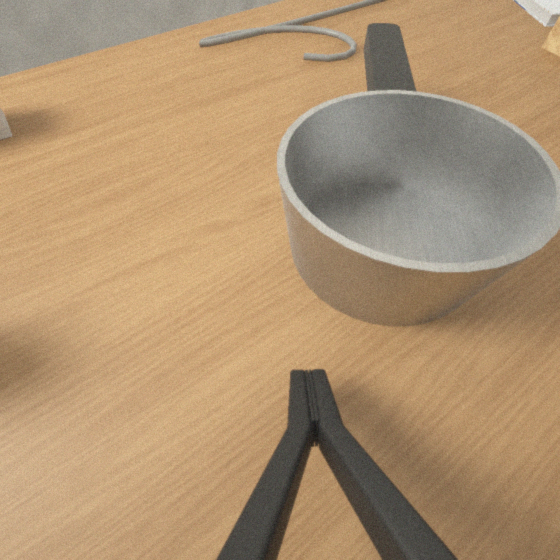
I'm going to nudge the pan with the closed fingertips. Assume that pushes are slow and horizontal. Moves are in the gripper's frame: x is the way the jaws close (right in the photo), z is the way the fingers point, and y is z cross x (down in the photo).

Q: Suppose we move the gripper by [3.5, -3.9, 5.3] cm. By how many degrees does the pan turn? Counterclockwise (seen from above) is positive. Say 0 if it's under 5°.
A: 0
